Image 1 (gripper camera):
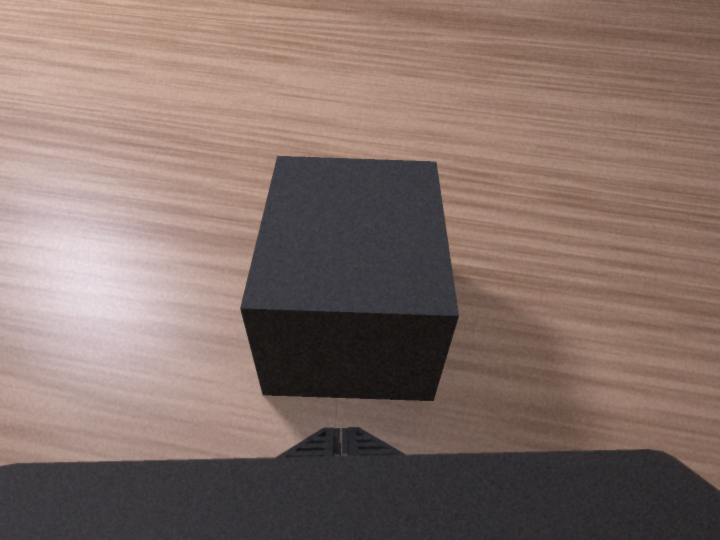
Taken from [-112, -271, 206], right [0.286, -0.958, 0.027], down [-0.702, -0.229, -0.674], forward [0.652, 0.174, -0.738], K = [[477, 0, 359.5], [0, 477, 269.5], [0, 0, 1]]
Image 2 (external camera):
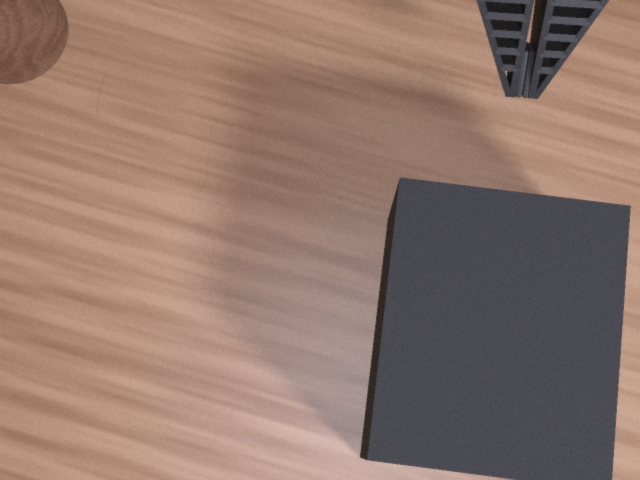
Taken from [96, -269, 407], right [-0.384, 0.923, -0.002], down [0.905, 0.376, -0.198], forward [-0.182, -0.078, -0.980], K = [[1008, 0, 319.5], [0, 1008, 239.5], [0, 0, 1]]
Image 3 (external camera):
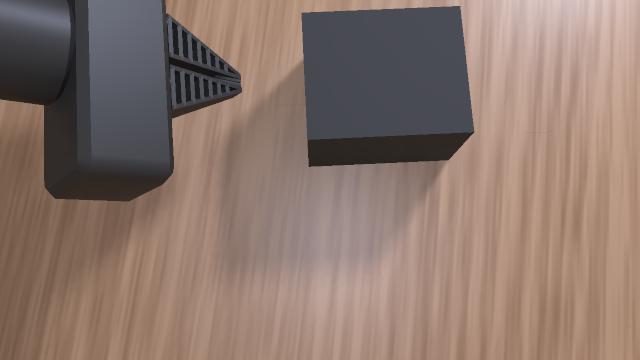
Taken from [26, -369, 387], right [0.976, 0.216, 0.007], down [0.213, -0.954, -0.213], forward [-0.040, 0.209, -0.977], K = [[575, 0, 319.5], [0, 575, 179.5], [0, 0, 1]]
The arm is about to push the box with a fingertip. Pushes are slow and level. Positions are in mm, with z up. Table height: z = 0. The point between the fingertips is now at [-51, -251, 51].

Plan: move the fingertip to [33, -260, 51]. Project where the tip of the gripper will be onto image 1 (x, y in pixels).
[420, 272]

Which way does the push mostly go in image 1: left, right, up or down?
up

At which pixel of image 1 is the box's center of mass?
[352, 274]

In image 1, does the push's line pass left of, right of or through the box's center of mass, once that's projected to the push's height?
Right of it

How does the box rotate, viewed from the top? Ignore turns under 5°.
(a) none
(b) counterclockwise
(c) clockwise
b
